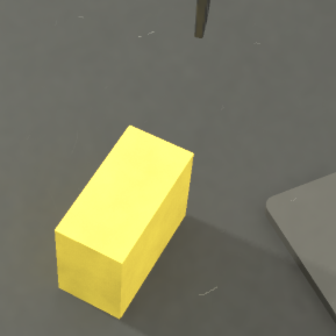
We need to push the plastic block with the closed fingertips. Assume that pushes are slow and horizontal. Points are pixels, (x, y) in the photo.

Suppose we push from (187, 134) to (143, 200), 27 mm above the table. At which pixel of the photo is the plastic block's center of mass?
(124, 222)

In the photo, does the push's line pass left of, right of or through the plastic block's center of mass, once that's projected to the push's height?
Through it

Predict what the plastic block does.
It slides along with almost no turn.
